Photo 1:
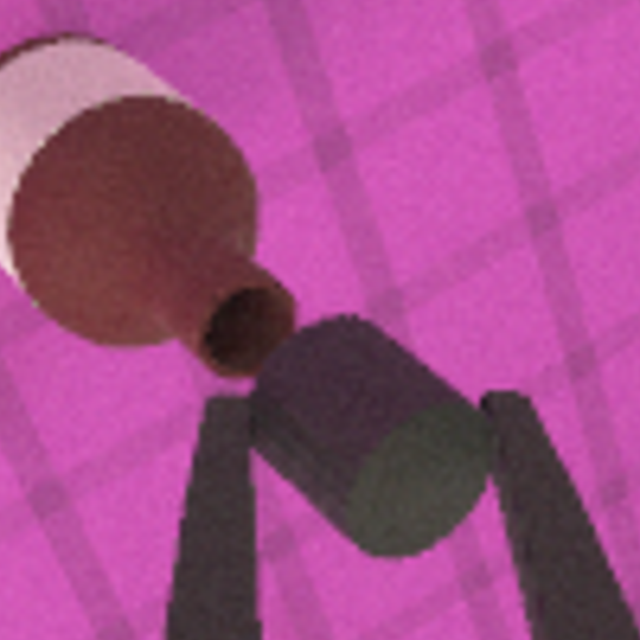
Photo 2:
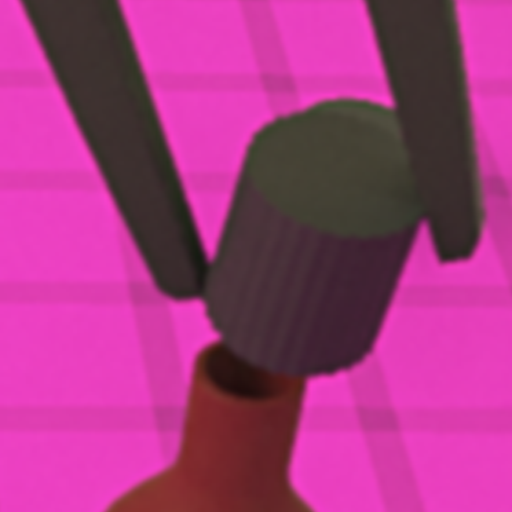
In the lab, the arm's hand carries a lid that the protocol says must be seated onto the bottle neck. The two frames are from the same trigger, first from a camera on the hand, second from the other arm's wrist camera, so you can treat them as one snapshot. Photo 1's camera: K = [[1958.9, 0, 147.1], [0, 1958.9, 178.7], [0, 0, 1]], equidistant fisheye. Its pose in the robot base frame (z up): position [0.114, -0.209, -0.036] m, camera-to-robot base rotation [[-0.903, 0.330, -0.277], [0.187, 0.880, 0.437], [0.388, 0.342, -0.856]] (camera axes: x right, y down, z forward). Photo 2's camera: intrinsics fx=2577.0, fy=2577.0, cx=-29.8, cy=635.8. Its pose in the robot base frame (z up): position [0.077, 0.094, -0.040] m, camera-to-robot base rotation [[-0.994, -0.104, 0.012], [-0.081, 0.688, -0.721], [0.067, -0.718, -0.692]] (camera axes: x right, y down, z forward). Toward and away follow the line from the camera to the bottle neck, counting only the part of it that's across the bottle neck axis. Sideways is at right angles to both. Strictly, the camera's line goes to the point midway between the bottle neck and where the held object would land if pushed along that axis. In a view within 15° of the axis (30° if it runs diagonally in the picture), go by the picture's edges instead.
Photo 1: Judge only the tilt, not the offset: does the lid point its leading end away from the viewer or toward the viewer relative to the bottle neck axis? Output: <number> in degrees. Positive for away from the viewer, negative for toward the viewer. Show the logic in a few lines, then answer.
Leading end at (318, 391)
10 mm back along its center line: (377, 442)
If it were straight, that would be at (367, 437)
The difference has a component of 11.4 px away from the viewer
At about 8.0 px/mm, that's 11.4 / 8.0 = 1.4 mm
Its rear end leans asin(1.4 / 10) = 8° that way, so its leading end points toward the viewer
Answer: -8

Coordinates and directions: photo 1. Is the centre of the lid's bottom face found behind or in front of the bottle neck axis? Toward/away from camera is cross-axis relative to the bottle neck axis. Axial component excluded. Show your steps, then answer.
Photo 1: leading end at (318, 391), bottle neck at (248, 329)
Photo 2: leading end at (290, 313), bottle neck at (250, 369)
Let g be the gap along the axis, d the offset away from photo 1's camera, and s the offset downward in photo 1
s ≈ -0.3 mm
In photo 1 it looks 9.1 mm out along the axis: 0.59 g + 0.81 d = 9.1
In photo 2 it looks 5.8 mm out along the axis: 0.8 g - 0.49 d - 0.36 s = 5.8
Solving: g = 9.7 mm, d = 4.2 mm
Answer: Behind
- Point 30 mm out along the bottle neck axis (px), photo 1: (394, 467)
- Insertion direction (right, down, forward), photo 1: [-0.39, -0.34, 0.86]
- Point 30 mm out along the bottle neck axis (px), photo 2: (298, 106)
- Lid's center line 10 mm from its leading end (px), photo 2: (317, 234)
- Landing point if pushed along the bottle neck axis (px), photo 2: (275, 394)
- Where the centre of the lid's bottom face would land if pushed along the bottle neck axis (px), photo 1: (275, 350)
